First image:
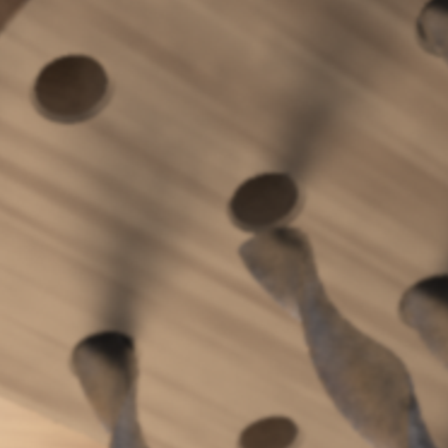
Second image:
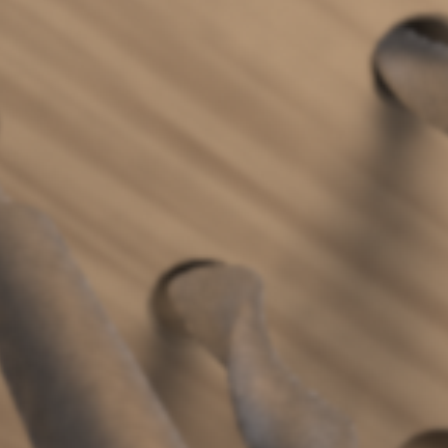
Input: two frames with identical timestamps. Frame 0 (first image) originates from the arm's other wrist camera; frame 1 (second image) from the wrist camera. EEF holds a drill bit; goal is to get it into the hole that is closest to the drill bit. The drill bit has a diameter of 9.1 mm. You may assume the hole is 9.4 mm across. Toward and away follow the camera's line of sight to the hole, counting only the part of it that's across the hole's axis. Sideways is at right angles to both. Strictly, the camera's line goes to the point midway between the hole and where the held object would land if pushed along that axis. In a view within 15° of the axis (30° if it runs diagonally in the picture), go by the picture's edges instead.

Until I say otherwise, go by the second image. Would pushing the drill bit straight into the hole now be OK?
No. Tilt the drill bit's tail end 5 degrees right, pivoting on its leading end. Shift the drill bit 2.5 mm left and 3.3 mm to the far side. Then push it straight in.
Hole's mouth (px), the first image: x=266, y=203
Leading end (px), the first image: x=269, y=241
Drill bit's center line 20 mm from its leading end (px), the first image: x=344, y=348
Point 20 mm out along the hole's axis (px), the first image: x=327, y=312
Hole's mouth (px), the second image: x=198, y=303
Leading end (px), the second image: x=212, y=282
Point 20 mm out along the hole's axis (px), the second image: x=278, y=415
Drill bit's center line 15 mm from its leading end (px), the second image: x=262, y=371
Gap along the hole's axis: 2.9 mm
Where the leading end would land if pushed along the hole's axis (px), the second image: x=201, y=268
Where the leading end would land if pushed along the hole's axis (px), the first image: x=261, y=227
